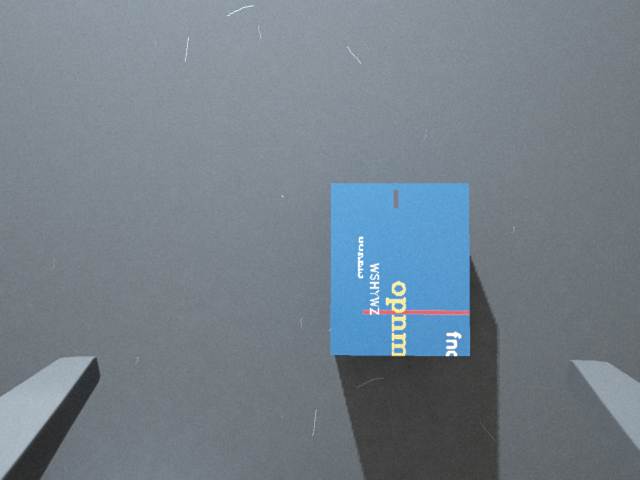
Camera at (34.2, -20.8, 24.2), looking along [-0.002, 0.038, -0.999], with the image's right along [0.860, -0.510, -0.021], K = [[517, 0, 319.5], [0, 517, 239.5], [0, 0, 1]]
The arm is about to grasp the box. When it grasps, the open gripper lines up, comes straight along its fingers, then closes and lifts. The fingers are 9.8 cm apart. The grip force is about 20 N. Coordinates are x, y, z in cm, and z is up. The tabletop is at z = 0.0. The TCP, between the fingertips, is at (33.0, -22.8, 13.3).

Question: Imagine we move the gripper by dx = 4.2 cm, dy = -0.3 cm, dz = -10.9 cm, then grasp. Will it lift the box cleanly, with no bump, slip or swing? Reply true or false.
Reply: true

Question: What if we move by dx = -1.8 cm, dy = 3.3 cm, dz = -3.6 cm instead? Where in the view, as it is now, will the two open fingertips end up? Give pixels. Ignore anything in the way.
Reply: (44, 269) and (390, 270)

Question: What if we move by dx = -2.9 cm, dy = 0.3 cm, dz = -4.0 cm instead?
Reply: (69, 378) and (409, 381)
